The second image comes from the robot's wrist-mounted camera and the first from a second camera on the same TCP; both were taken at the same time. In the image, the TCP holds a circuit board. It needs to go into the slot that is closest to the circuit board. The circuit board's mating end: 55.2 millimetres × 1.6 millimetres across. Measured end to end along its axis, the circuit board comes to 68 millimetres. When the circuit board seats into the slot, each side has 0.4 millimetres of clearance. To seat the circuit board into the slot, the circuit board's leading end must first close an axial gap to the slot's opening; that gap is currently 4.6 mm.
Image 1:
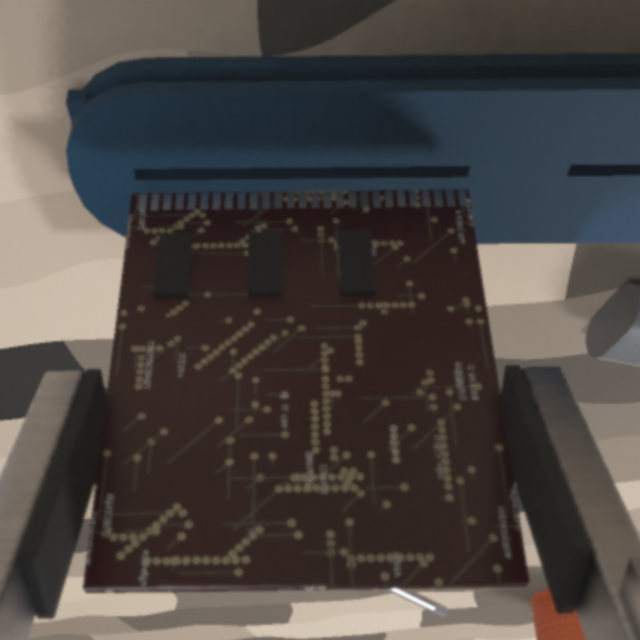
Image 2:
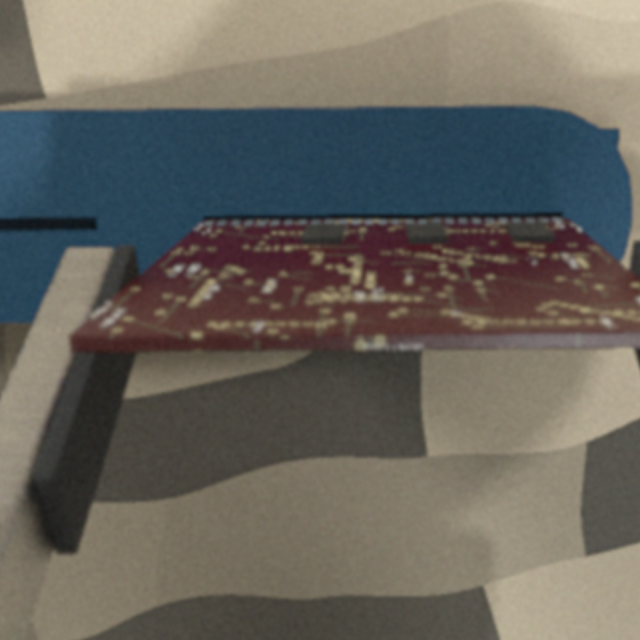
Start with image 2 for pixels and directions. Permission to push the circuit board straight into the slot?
Yes. It's lined up and straight, so slide it straight in.
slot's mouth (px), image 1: (301, 173)
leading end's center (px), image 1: (300, 194)
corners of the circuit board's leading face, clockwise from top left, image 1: (136, 192), (463, 188), (462, 195), (138, 199)
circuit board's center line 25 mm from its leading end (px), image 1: (302, 313)
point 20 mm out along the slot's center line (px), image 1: (302, 263)
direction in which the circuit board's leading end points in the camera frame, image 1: [-0.01, -0.87, 0.50]
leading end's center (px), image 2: (385, 224)
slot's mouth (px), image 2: (383, 221)
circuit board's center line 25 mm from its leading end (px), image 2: (385, 254)
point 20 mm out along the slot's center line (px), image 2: (383, 243)
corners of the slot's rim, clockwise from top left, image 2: (203, 215), (563, 212), (562, 228), (203, 231)
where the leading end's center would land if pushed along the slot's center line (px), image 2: (385, 220)
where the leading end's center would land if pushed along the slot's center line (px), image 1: (300, 174)
